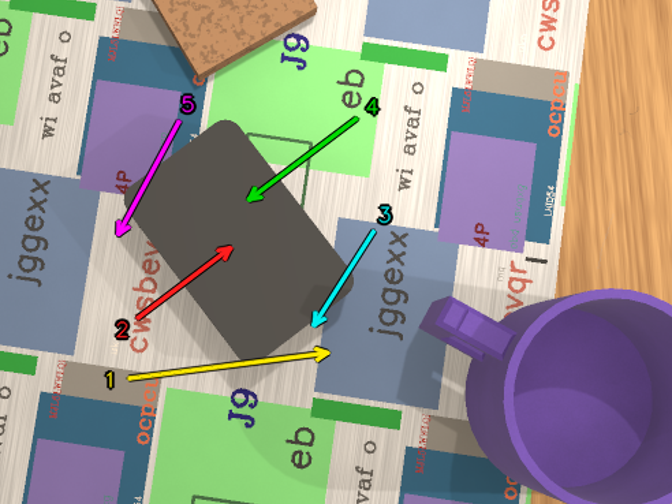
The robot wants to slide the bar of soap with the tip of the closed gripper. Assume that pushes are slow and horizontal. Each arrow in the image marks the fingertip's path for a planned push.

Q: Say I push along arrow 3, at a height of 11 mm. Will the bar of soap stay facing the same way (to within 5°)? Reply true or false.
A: false
